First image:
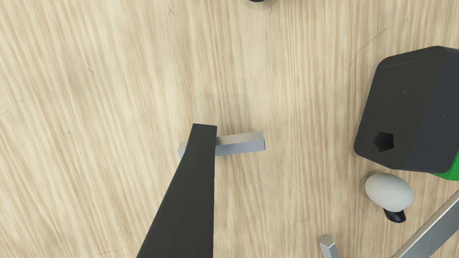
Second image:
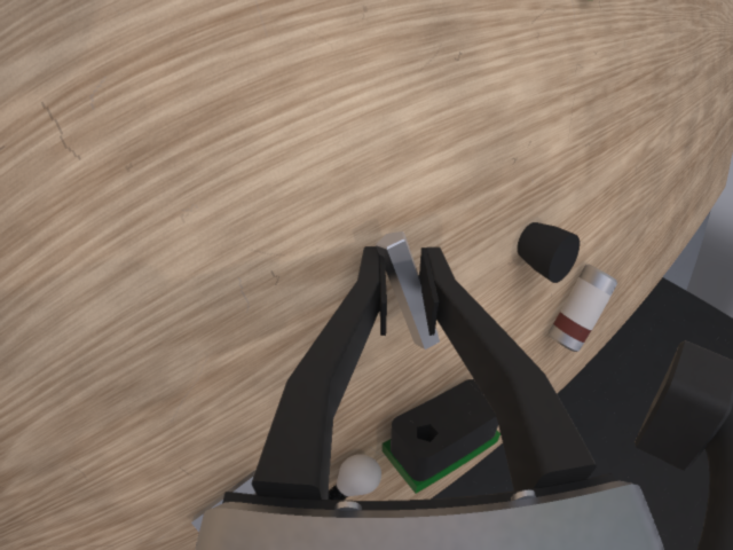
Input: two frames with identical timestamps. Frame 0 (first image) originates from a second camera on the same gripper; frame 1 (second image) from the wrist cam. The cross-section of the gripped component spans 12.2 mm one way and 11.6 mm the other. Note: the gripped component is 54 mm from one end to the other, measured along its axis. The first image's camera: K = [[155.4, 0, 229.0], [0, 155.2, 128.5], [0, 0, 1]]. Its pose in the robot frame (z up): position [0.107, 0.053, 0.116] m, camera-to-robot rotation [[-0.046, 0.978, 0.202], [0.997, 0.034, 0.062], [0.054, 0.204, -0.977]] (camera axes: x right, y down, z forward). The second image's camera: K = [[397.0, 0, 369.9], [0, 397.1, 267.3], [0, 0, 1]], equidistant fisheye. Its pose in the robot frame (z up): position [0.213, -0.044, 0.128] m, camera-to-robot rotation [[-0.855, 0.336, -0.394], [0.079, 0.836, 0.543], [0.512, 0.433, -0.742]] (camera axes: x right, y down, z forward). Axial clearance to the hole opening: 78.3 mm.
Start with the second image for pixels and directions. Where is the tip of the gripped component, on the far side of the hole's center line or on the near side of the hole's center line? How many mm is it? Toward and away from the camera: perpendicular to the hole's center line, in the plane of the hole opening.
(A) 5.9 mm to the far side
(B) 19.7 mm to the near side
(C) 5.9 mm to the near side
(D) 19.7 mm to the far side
C

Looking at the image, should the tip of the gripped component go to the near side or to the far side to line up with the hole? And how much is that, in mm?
far side, 5.9 mm

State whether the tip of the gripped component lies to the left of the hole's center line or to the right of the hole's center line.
left

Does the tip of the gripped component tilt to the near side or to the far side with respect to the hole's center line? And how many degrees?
far side, 4 degrees
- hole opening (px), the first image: [383, 141]
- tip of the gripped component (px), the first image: [264, 140]
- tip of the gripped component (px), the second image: [428, 340]
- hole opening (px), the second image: [426, 432]
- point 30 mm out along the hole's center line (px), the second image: [431, 401]
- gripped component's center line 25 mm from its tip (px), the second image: [412, 298]
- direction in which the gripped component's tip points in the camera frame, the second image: [0.34, 0.81, 0.49]
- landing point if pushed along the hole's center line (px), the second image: [416, 439]
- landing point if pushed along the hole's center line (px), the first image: [380, 153]
